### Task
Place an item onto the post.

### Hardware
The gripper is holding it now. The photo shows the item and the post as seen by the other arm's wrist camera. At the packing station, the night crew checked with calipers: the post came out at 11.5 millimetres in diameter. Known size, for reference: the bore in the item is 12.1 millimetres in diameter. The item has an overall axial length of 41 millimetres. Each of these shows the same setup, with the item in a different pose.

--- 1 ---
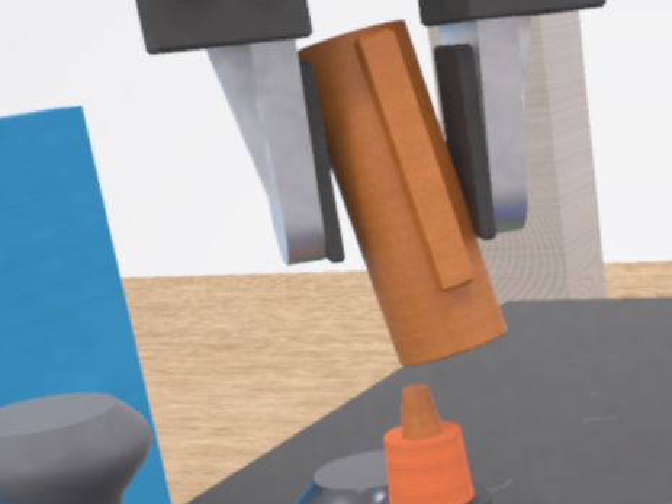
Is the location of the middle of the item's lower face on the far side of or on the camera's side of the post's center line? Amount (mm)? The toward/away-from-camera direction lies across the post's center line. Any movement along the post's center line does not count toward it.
1 mm to the far side
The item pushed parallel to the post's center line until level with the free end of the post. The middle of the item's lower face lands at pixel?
[458, 379]
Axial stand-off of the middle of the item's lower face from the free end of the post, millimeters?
4 mm

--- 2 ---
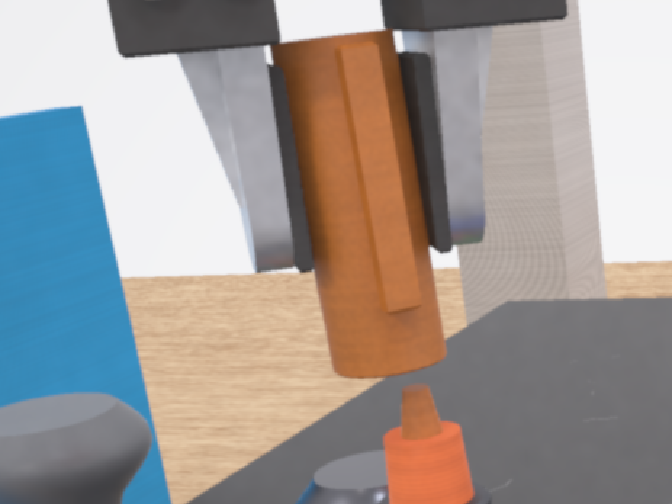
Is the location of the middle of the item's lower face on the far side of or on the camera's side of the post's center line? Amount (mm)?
0 mm
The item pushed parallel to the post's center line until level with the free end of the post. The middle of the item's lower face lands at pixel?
[395, 391]
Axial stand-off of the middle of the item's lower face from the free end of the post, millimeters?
4 mm

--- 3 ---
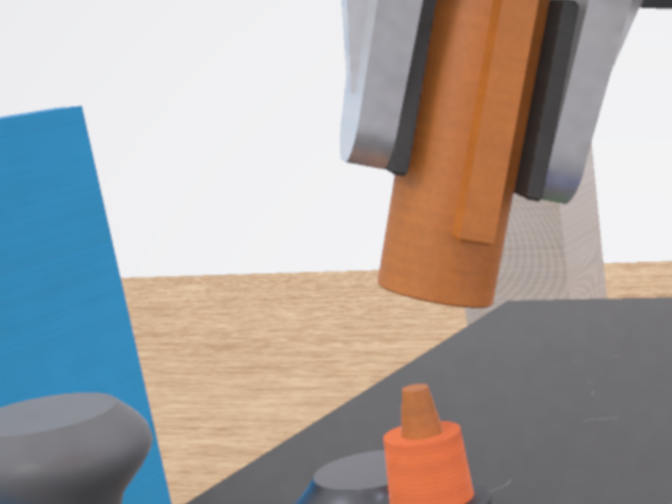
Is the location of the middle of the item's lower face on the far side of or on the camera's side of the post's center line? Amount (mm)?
3 mm to the camera's side
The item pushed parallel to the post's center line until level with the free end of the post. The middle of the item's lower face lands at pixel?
[448, 389]
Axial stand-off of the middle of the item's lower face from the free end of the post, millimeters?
13 mm

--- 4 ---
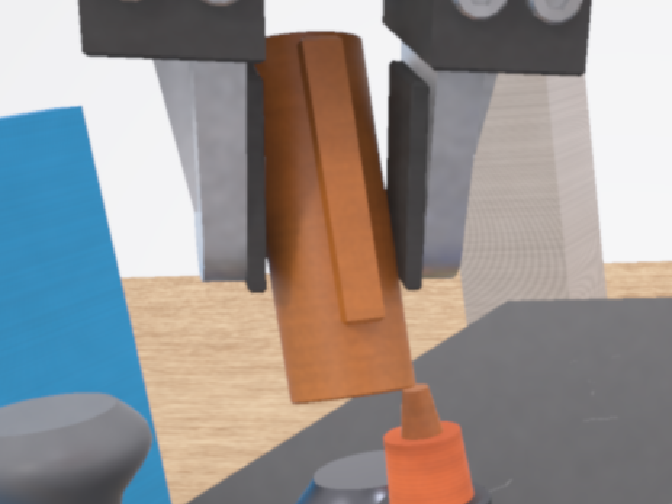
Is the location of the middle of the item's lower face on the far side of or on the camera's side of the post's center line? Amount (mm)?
16 mm to the camera's side
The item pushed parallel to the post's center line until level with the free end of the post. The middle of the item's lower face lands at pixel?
[359, 429]
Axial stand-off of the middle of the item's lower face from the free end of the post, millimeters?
4 mm

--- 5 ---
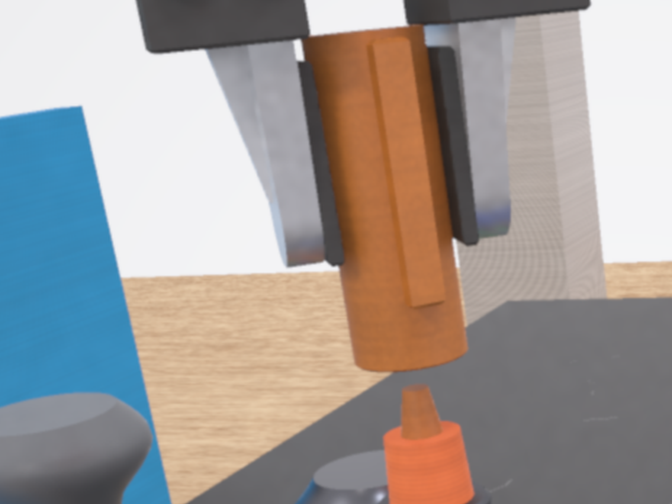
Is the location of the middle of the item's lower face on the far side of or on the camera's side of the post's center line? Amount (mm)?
0 mm
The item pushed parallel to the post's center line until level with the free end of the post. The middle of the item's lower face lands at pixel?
[416, 387]
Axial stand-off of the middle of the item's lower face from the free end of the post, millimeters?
4 mm

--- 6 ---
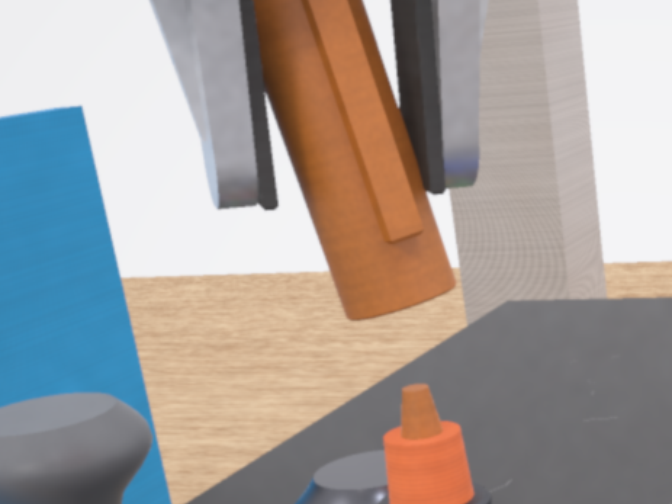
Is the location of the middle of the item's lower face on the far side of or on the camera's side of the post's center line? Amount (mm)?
0 mm
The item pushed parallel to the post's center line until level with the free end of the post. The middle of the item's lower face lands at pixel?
[415, 388]
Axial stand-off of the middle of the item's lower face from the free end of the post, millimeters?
12 mm

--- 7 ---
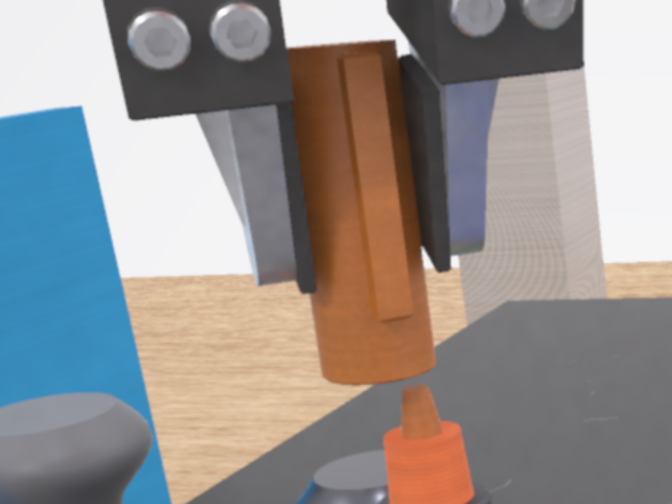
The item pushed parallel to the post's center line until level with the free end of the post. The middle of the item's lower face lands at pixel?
[383, 391]
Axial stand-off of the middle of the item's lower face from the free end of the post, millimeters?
3 mm

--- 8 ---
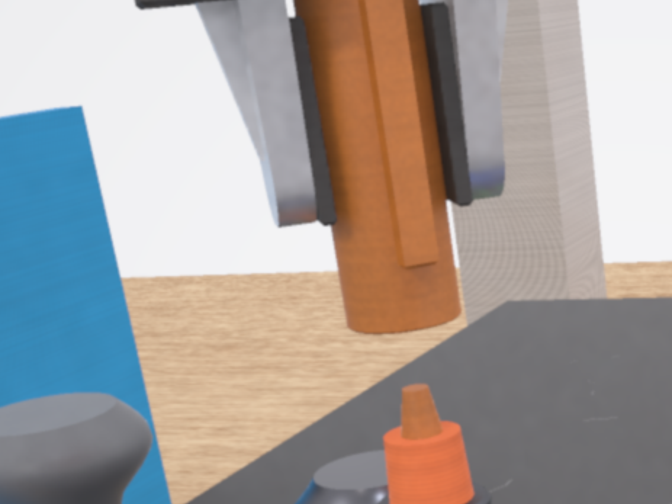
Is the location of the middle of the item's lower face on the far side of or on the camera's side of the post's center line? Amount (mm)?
0 mm
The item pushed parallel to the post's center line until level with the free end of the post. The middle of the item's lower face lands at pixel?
[415, 387]
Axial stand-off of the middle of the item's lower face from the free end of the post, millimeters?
9 mm
